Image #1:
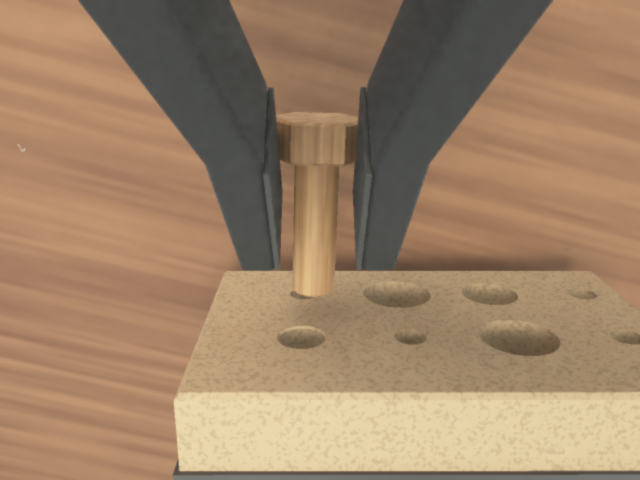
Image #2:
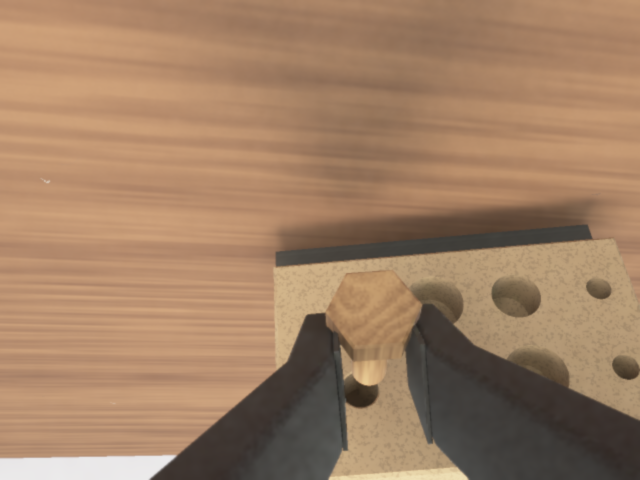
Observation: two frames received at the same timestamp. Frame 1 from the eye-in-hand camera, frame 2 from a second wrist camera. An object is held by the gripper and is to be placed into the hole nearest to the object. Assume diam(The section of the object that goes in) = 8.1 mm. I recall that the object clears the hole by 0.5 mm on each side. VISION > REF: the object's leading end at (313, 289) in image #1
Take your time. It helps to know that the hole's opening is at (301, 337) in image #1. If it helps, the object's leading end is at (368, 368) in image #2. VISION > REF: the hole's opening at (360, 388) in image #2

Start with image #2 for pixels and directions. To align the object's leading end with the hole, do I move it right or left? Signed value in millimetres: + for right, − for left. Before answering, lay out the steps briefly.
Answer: Tip at (368, 368), hole at (360, 388)
Gap along the axis ≈ 9.5 mm
Pushed straight in, it lands at (368, 382)
Its miss has a component of 8.9 px right
Scale that way ≈ 4.12 px/mm
Offset = 8.9 / 4.12 = 2.2 mm
So: -2.2

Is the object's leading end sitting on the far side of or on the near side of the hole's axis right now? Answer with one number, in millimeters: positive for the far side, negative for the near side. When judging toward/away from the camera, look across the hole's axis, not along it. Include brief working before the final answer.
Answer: Image #2: tip at (368, 368), hole at (360, 388)
Image #1: tip at (313, 289), hole at (301, 337)
Let g be the gap along the axis, d the offset away from image #2's camera, and s the offset to the right in image #2
s ≈ 2.1 mm
In image #2 it looks 4.4 mm out along the axis: 0.31 g + 0.95 d - 0.02 s = 4.4
In image #1 it looks 9.1 mm out along the axis: 0.89 g + 0.46 d - 0.05 s = 9.1
Solving: g = 9.5 mm, d = 1.6 mm
So: 1.6

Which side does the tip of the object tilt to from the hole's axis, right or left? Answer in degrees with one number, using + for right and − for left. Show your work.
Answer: Tip at (368, 368)
30 mm back along its center line: (373, 313)
If it were straight, that would be at (368, 313)
The difference has a component of 4.5 px right
At about 5.32 px/mm, that's 4.5 / 5.32 = 0.8 mm
Its back end leans asin(0.8 / 30) = 2° that way, so its tip points left
So: -2
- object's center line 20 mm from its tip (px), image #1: (316, 188)
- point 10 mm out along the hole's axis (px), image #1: (301, 289)
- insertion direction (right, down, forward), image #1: [0.00, 0.95, 0.31]
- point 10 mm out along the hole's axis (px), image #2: (359, 374)
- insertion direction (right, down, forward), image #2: [0.07, 0.53, 0.85]
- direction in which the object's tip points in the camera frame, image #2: [0.04, 0.53, 0.85]
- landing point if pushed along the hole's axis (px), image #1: (313, 333)

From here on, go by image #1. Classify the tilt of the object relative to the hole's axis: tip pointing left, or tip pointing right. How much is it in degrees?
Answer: 2° left

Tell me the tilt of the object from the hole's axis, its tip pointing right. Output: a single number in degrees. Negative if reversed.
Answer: -2

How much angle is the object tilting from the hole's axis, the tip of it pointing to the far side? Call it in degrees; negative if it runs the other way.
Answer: 0
